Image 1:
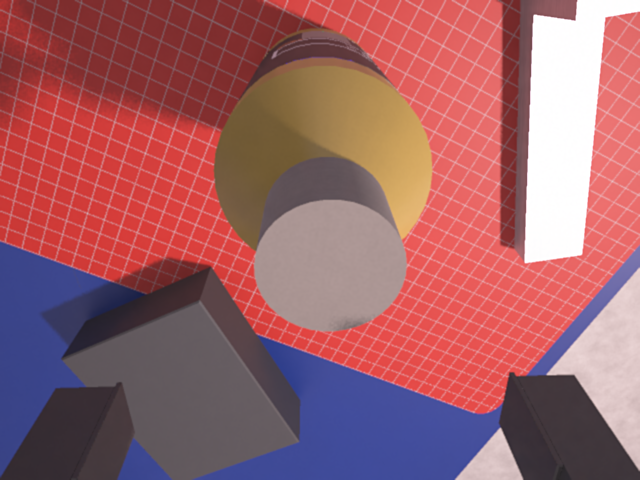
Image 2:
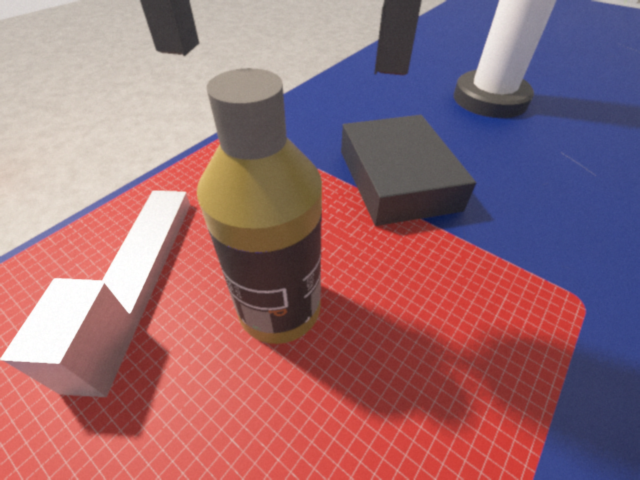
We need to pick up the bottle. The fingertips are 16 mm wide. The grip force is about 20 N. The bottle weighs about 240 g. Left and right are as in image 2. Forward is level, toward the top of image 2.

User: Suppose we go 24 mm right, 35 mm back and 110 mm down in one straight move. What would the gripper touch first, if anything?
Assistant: The bottle
